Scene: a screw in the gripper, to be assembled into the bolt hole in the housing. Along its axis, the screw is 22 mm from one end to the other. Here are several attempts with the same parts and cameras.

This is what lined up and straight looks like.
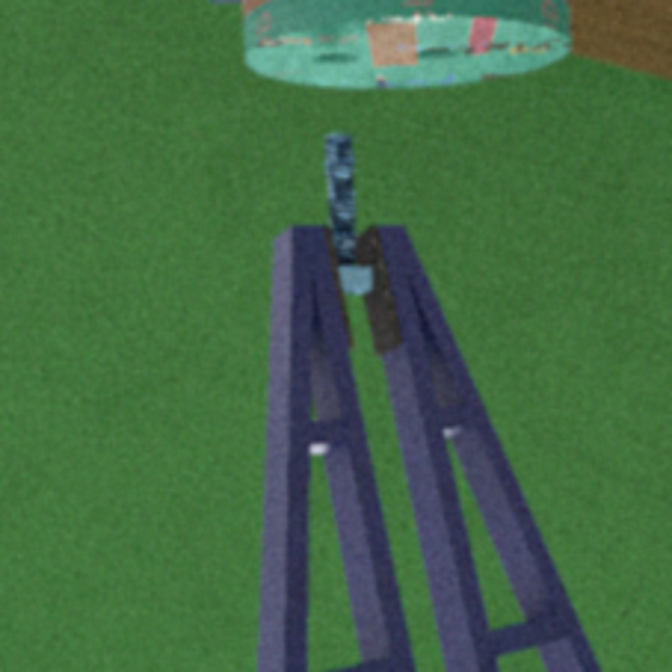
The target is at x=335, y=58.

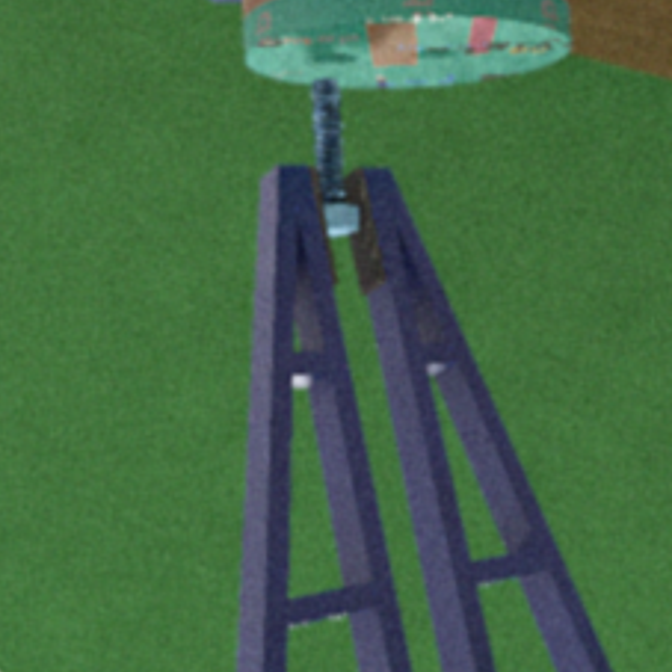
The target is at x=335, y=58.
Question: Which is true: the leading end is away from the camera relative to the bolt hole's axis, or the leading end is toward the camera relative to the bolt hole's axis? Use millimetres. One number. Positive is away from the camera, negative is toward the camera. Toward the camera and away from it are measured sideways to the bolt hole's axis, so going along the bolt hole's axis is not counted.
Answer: 3.5
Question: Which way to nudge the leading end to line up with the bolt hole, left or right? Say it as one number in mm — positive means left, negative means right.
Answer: -1.5
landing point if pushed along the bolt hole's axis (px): x=324, y=64

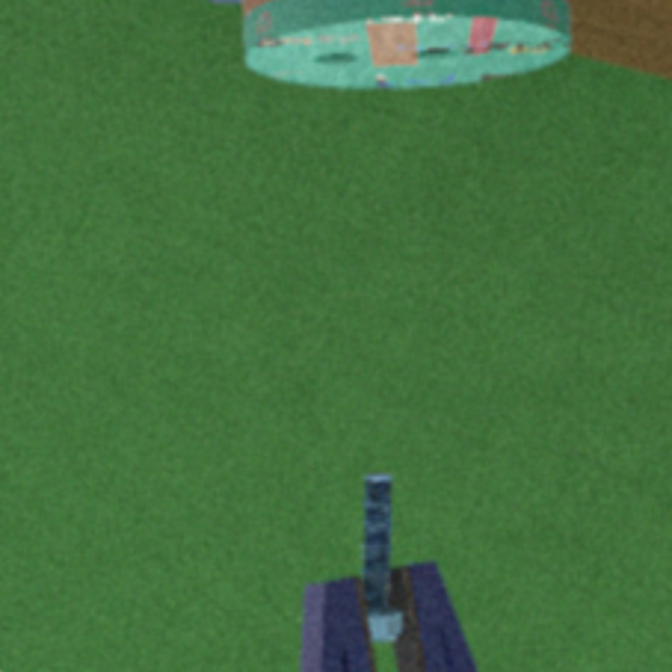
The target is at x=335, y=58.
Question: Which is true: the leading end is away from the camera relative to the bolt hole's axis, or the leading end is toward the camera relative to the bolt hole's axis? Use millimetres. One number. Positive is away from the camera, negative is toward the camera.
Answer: 0.9
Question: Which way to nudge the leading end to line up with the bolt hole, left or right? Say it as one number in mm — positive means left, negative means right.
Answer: 3.5
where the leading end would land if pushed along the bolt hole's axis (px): x=360, y=59

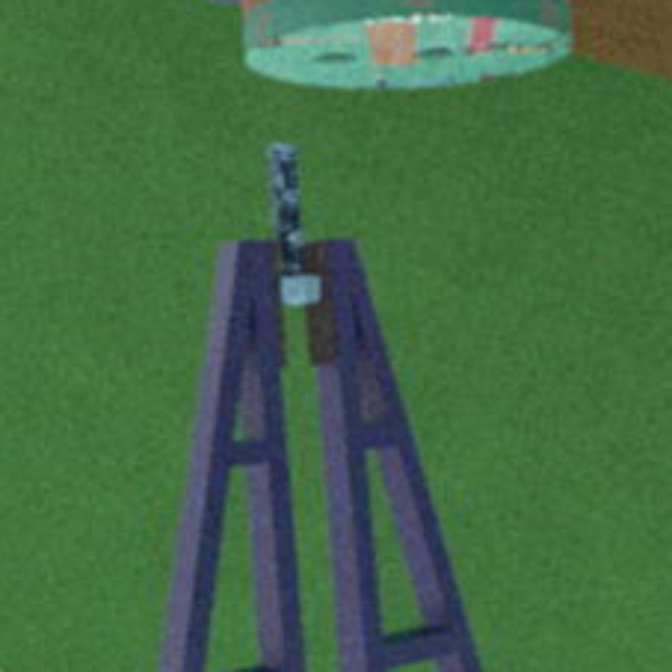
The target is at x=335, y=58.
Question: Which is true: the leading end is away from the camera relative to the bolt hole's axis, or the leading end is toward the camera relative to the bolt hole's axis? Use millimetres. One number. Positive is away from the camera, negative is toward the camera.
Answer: 0.7
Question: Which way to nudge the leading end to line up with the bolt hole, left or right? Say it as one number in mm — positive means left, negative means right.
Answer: -7.9
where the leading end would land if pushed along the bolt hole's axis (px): x=278, y=61
